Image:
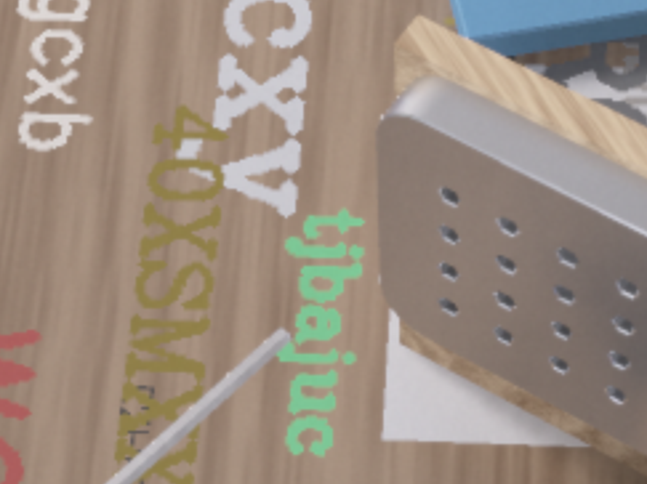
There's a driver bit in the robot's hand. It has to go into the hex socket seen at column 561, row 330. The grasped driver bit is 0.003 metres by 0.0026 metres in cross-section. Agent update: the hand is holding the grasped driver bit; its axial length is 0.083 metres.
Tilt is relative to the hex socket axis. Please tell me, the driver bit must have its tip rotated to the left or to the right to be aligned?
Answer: To the left.
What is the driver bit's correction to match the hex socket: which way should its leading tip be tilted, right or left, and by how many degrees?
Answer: Left, 9 degrees
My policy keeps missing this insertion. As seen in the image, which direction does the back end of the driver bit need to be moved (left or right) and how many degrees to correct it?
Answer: Right, 9 degrees
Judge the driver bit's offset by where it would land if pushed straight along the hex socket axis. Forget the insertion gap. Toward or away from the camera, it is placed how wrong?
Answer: Too much toward the camera
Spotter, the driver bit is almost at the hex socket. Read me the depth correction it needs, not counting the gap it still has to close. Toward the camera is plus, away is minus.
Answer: -4.4 mm
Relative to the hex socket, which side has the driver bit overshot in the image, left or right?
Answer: Left
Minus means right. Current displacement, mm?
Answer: 35.1 mm
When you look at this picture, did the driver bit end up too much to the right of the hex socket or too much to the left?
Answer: left
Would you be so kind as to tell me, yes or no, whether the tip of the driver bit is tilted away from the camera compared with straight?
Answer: No
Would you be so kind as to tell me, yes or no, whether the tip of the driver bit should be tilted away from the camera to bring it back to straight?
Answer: Yes
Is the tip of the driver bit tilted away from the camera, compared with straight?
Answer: No
